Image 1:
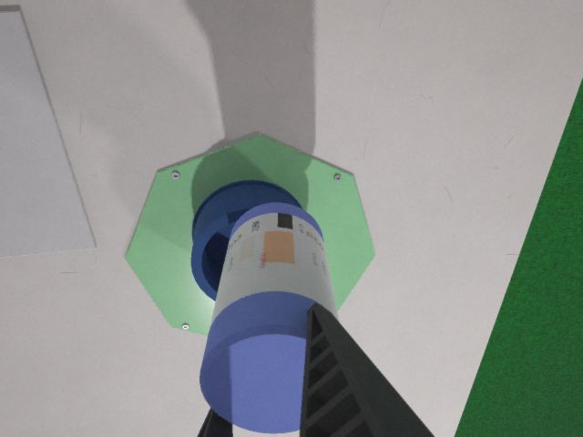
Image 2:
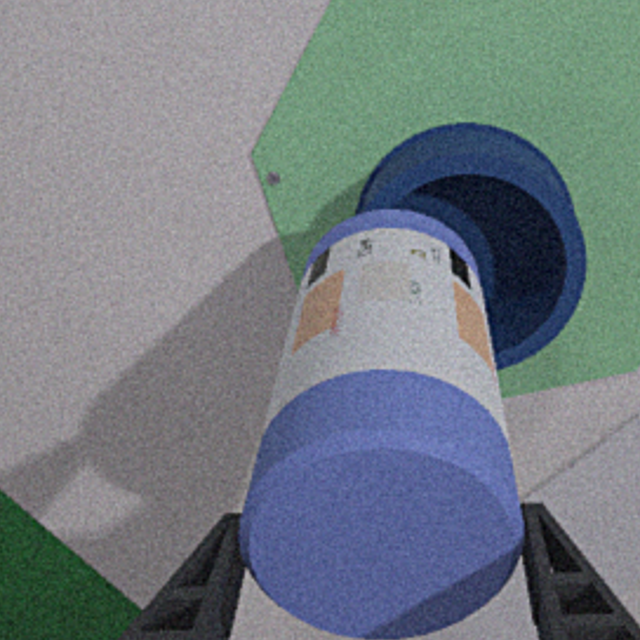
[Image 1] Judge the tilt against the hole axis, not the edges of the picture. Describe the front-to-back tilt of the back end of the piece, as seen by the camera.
Leaning toward the camera
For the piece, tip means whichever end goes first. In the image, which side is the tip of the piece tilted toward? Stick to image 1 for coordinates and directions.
Right
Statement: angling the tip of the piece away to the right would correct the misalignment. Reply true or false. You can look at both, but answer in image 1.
false
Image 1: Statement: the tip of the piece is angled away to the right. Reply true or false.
true
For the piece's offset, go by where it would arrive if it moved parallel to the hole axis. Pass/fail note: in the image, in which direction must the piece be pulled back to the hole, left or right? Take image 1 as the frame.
Left
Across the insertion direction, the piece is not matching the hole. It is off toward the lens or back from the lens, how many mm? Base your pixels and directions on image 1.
Toward the lens, 16.5 mm.
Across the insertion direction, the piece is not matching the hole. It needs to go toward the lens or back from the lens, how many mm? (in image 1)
Back from the lens, 16.5 mm.
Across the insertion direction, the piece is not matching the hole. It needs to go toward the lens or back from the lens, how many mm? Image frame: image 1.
Back from the lens, 16.5 mm.
